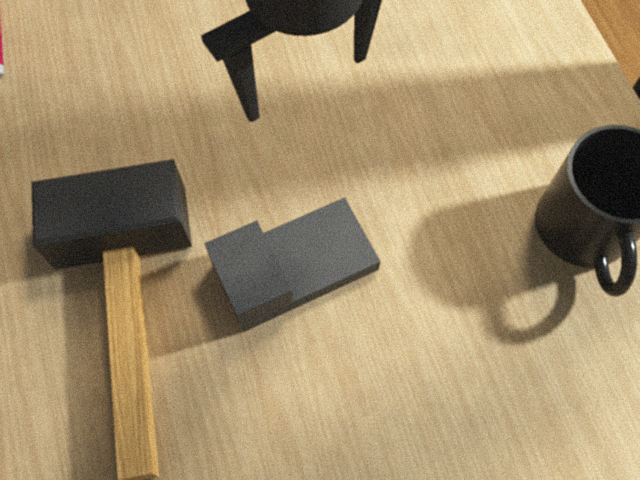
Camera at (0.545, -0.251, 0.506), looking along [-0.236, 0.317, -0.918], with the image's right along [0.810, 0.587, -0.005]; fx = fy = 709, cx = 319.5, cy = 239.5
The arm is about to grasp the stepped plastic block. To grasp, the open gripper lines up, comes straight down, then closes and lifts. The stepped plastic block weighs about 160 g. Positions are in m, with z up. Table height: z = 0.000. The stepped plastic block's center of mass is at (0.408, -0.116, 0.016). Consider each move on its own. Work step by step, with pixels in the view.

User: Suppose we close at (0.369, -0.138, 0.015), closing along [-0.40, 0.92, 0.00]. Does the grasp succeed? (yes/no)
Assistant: Open fingertips: (208, 301) and (232, 220)
Their height above the table: 0.015 m
Way in: clear.
The fingers overlap it by 0.027 m from their tips.
They meet a corner or a slope.
That's too steep for friction to hold.
Answer: no

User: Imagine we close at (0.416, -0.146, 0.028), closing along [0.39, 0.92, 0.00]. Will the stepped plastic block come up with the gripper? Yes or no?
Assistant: Open fingertips: (221, 321) and (302, 275)
Their height above the table: 0.028 m
Way in: clear.
The fingers overlap it by 0.015 m from their tips.
Width at the pads: 0.040 m
Once gripped, the pads press on it about 5° from head-on.
Weight: about 160 g
Center of mass: (279, 266), 0.031 m horizontally from the middle of where it's gripped
The pads can hold that.
Answer: Yes
